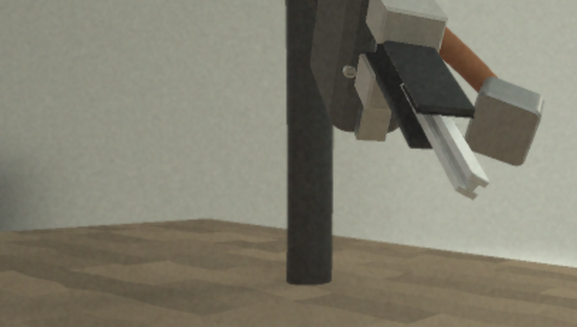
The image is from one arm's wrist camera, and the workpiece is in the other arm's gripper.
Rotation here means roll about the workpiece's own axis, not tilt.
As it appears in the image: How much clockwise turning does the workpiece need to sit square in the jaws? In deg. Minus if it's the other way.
-27
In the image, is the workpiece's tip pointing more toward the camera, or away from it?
Toward
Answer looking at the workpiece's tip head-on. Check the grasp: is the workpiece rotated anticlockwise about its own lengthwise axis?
No
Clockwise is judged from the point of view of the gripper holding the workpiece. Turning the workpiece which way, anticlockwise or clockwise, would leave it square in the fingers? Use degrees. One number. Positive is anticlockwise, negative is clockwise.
-27
